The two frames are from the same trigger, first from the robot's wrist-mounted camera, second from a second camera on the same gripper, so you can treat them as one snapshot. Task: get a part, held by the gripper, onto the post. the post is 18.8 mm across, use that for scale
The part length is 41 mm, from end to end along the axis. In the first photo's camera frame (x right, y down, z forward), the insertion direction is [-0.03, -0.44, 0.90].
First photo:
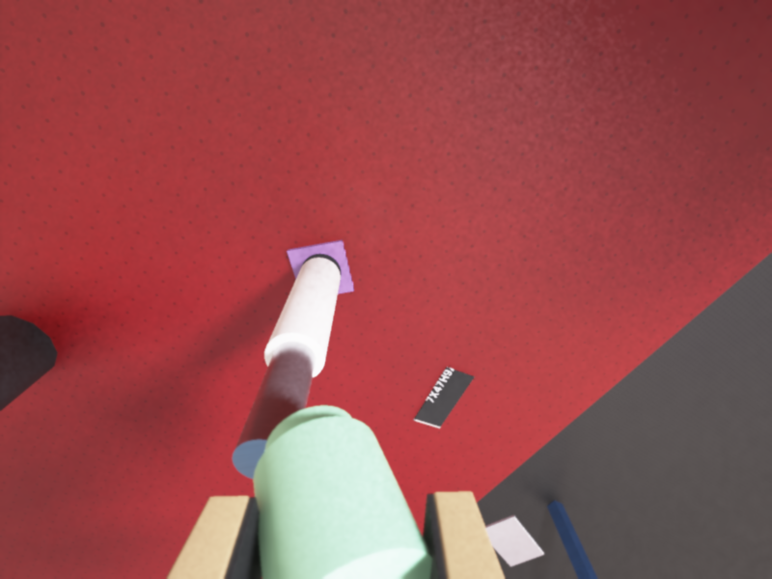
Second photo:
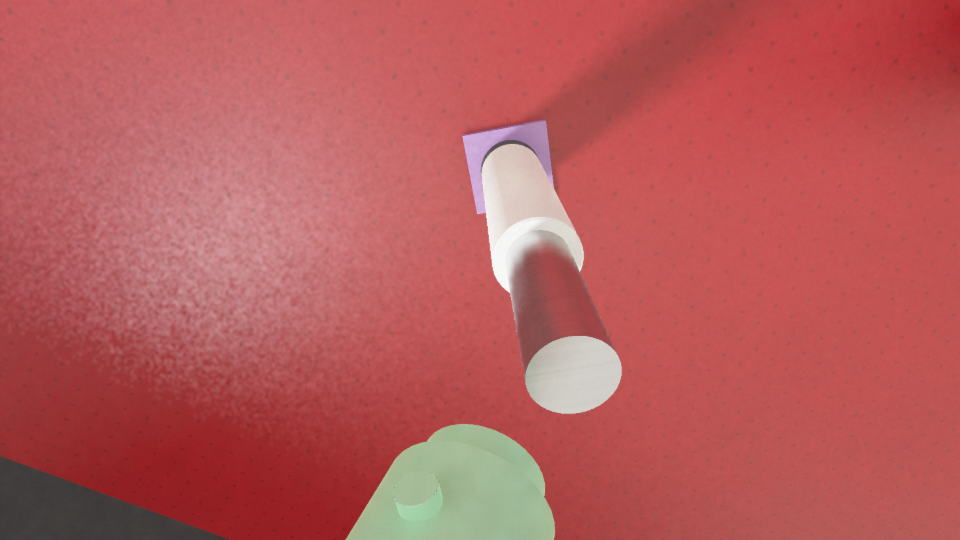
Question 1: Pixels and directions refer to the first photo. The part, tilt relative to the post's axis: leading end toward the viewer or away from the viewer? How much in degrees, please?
Away, 7 degrees
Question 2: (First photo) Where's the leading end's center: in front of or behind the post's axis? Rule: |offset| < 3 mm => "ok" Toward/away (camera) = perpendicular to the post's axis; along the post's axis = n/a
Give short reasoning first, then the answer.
The first photo: leading end at [312, 441], post at [262, 461]
The second photo: leading end at [482, 473], post at [573, 376]
Let g be the gap along the axis, d the offset away from the first photo's camera, and s the offset to the right in the first photo
s ≈ 12.4 mm
In the first photo it looks -7.1 mm out along the axis: 0.79 g + 0.61 d - 0.04 s = -7.1
In the second photo it looks 13.1 mm out along the axis: 0.64 g - 0.64 d - 0.44 s = 13.1
Solving: g = 7.9 mm, d = -21.1 mm
So: In front
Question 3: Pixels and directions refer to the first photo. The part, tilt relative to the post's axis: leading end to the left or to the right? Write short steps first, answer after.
Leading end at [312, 441]
30 mm back along its center line: [342, 549]
If it were straight, that would be at [290, 561]
The difference has a component of 47.9 px to the right
At about 4.86 px/mm, that's 47.9 / 4.86 = 9.9 mm
Its rear end leans asin(9.9 / 30) = 19° that way, so its leading end points to the left
So: Left
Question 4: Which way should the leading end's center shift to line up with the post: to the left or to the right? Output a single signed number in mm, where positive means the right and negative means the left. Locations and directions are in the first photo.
-12.4
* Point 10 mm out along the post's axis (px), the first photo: [253, 490]
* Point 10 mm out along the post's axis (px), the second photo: [584, 411]
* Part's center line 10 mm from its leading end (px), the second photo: [464, 516]
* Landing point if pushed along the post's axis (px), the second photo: [481, 443]
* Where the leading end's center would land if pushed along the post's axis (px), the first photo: [316, 419]
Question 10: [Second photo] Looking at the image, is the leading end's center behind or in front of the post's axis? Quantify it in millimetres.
Behind, 13.8 mm
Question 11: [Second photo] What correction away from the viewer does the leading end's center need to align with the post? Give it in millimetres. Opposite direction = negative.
-13.8
